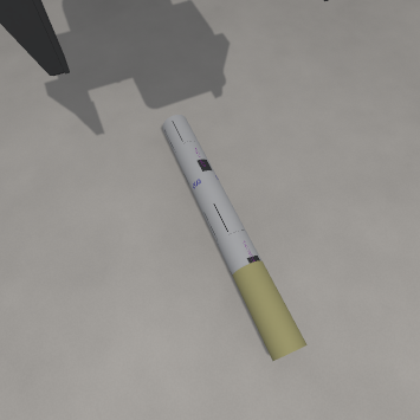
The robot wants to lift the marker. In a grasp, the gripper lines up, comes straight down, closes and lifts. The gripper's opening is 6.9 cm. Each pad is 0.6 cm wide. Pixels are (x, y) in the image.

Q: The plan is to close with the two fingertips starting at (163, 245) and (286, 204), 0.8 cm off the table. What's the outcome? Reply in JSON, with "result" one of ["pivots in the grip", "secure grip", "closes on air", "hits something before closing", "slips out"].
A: {"result": "secure grip"}
